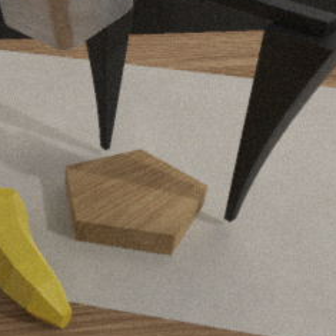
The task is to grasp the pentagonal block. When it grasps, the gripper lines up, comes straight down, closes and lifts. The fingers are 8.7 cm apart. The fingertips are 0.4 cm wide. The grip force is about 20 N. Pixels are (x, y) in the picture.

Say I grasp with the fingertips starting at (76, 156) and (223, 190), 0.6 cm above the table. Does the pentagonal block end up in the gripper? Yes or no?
No
